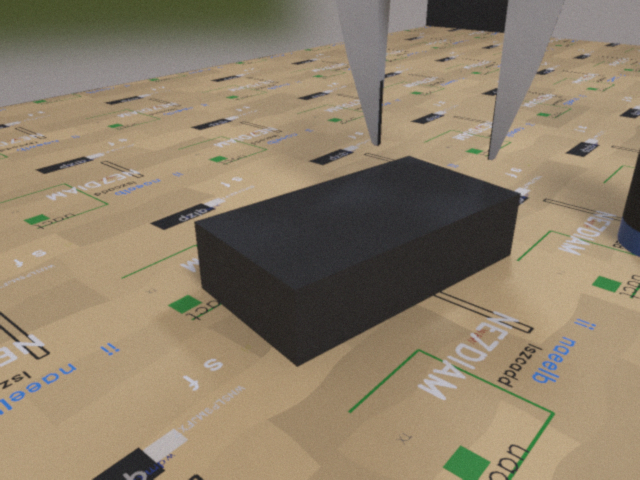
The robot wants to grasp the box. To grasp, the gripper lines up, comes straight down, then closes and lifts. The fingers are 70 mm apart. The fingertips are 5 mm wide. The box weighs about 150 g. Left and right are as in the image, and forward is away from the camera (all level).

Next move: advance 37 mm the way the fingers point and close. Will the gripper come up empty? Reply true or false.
true
